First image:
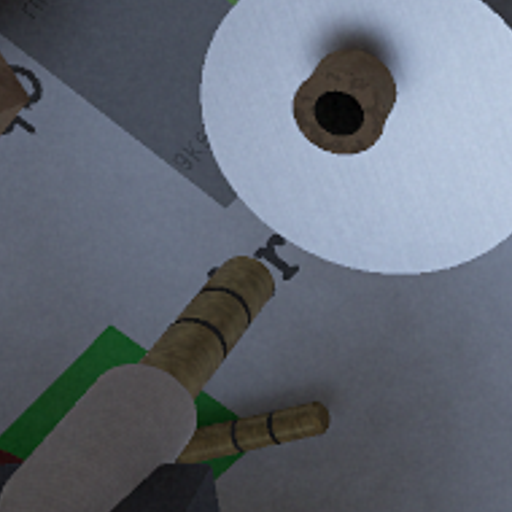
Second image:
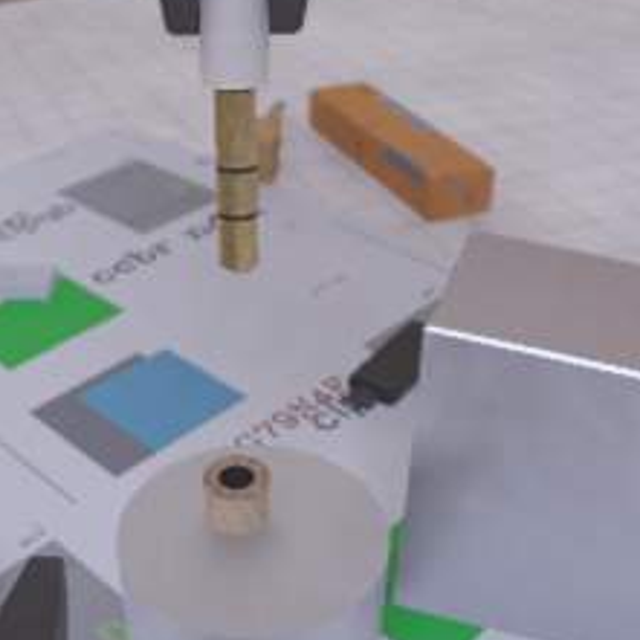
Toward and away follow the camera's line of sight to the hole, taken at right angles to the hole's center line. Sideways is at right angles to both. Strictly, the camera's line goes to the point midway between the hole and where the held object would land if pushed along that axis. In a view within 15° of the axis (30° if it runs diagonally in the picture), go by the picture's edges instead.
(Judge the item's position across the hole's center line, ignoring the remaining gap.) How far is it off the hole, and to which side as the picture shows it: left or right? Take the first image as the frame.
1 mm to the right
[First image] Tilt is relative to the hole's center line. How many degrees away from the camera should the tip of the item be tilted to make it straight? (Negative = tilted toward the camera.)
-5°
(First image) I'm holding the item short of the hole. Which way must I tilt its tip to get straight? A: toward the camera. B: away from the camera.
A
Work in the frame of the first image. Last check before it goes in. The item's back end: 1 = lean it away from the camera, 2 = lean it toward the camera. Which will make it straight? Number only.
1
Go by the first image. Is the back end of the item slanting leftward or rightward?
It slants leftward.
